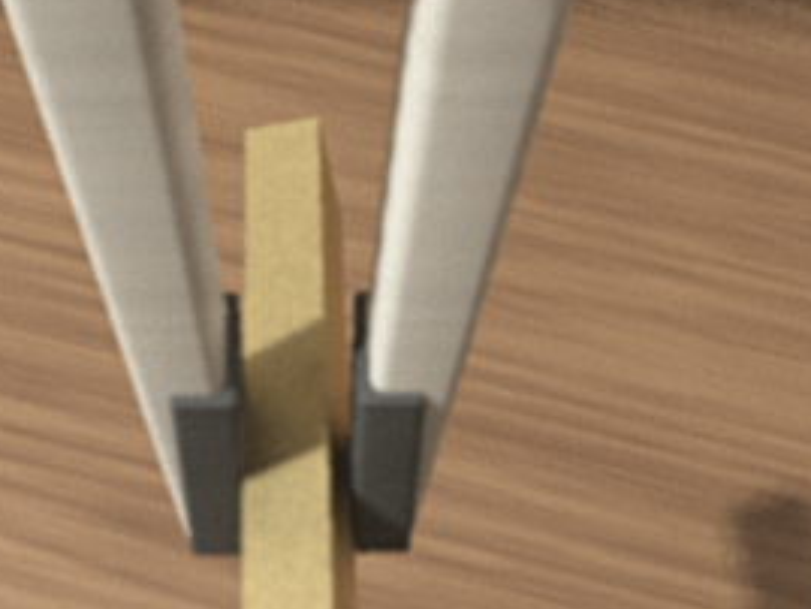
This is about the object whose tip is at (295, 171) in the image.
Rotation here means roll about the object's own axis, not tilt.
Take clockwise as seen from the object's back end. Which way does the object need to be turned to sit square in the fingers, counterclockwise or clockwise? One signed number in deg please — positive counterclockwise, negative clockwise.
-12
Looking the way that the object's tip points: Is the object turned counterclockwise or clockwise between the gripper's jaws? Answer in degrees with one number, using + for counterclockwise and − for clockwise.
12
